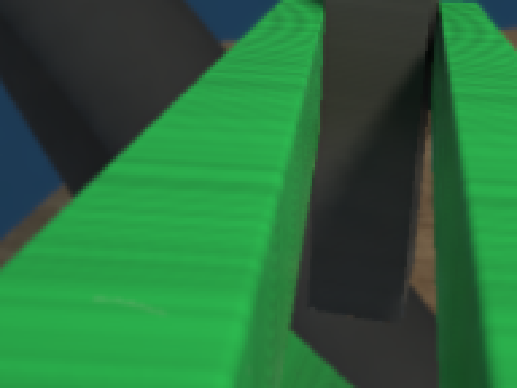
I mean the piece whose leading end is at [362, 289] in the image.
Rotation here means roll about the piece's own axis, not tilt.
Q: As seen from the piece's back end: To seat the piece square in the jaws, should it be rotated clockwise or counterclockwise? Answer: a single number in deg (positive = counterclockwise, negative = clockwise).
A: 8

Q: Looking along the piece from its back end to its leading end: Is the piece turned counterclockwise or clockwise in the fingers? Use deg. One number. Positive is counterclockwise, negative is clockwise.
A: -8

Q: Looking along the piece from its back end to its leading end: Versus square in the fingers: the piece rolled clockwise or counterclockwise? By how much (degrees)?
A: clockwise, 8°
